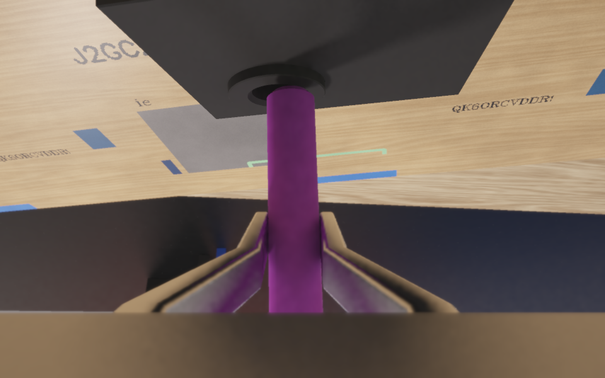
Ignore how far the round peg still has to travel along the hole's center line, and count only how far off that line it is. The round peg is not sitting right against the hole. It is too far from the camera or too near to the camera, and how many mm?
Too near to the camera, by 10.6 mm.
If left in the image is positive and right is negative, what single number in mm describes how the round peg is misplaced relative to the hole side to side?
-4.6 mm
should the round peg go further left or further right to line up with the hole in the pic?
further left
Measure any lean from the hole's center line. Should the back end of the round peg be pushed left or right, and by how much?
Right, 2°
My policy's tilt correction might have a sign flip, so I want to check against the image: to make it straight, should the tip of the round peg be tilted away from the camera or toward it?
The tip should be tilted toward the camera.
